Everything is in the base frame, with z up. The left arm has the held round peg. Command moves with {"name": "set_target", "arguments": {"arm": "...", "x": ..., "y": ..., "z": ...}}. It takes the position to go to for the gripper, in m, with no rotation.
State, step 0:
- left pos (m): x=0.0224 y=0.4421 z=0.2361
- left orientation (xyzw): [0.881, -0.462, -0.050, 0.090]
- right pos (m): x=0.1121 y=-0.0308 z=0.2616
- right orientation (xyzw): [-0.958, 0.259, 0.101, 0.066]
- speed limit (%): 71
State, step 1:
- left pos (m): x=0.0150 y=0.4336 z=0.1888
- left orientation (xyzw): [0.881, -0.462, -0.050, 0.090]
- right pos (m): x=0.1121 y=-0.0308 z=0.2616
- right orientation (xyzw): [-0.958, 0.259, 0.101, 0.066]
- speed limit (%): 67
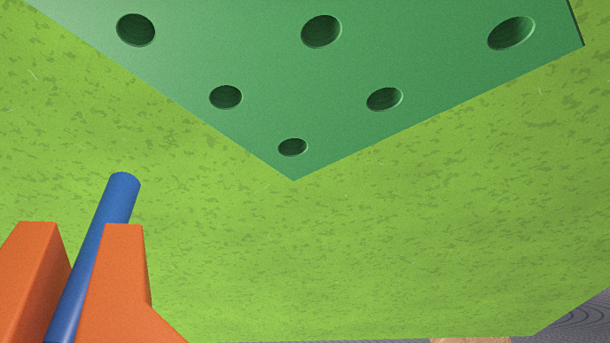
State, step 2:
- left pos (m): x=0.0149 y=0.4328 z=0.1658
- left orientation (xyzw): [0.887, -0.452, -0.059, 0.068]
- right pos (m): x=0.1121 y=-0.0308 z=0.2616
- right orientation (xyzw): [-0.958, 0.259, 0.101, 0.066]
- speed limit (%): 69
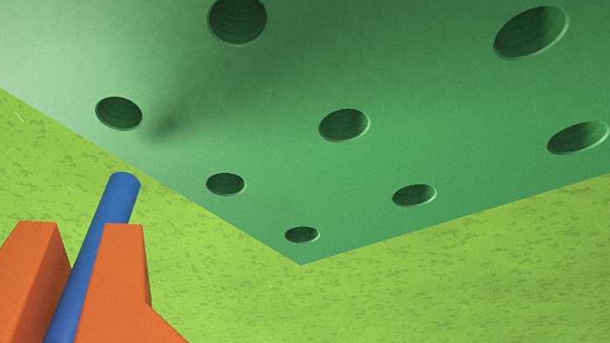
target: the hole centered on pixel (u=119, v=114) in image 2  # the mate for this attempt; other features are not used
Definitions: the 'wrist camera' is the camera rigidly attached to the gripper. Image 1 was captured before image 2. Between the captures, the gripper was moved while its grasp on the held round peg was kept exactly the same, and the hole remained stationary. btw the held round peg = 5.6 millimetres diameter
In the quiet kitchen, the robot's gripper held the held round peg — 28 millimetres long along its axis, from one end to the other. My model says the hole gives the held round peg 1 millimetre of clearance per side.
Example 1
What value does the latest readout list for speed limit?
69%

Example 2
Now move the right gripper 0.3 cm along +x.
{"name": "set_target", "arguments": {"arm": "right", "x": 0.1151, "y": -0.0308, "z": 0.2616}}

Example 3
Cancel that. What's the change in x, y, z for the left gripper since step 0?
x=-0.0075 y=-0.0093 z=-0.0703
